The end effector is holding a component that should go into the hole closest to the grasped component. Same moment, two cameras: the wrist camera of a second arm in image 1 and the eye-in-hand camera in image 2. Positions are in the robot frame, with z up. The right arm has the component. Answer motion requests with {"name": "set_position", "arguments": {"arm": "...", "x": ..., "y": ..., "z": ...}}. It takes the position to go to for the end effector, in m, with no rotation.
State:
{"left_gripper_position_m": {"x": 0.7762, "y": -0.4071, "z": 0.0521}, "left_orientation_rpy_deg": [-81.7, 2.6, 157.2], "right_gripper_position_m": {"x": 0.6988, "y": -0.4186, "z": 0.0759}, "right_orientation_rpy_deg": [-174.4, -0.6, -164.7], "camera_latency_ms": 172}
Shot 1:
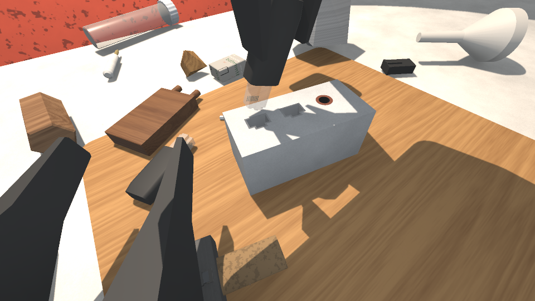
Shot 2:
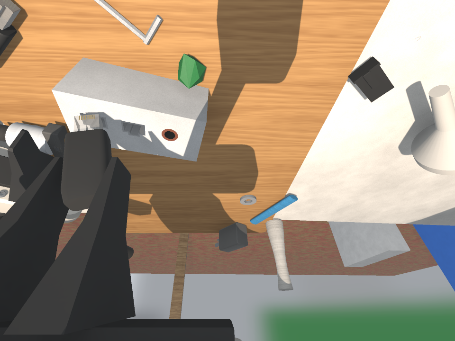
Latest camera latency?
172 ms
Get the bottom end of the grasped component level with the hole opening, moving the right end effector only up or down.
{"name": "set_position", "arguments": {"arm": "right", "x": 0.6988, "y": -0.4186, "z": 0.0696}}
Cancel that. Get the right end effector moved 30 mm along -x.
{"name": "set_position", "arguments": {"arm": "right", "x": 0.6688, "y": -0.4186, "z": 0.0759}}
